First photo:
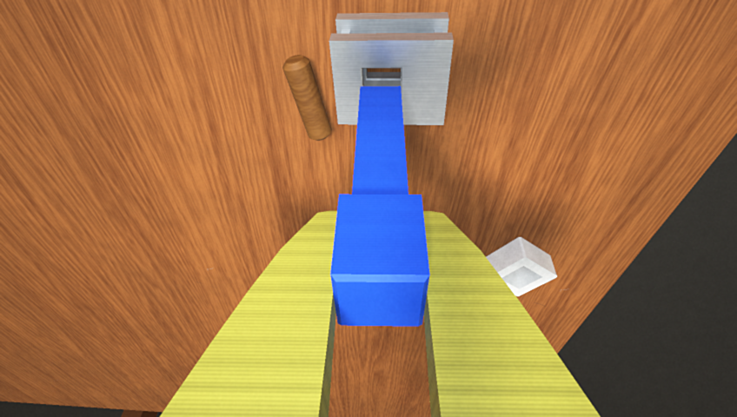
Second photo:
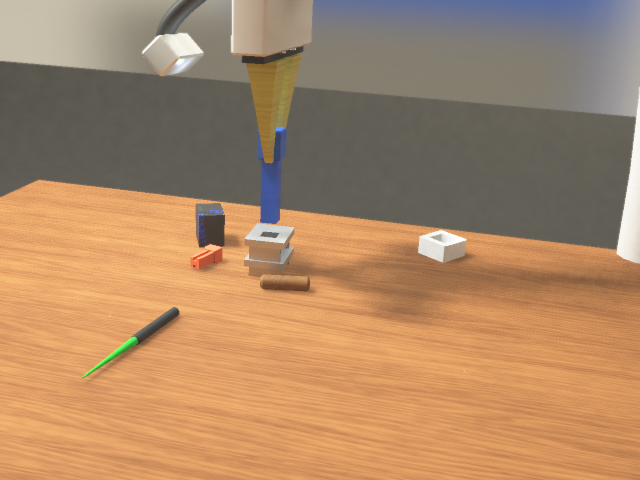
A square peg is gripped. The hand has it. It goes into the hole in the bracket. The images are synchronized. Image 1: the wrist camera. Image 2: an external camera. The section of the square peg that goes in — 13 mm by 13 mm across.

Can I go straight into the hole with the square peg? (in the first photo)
Not yet. Tilt the square peg's tail end 2° left, pivoting on its tip. Then push it straight in.

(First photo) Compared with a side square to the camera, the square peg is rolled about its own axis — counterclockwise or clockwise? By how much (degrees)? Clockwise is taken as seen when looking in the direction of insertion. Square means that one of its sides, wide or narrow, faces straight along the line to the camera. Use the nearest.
0°
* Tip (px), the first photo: (380, 104)
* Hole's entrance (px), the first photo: (381, 86)
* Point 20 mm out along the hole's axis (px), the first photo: (379, 118)
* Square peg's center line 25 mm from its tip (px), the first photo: (380, 150)
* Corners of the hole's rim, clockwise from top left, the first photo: (361, 68), (401, 68), (400, 103), (363, 103)
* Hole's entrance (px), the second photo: (269, 234)
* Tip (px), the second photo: (270, 221)
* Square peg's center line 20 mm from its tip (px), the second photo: (270, 197)
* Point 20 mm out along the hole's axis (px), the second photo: (270, 210)
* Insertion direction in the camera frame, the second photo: [-0.05, 0.94, 0.34]
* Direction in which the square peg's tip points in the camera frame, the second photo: [-0.04, 0.95, 0.31]
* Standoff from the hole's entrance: 11 mm
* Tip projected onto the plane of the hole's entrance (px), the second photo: (269, 234)
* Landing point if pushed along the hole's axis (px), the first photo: (381, 86)
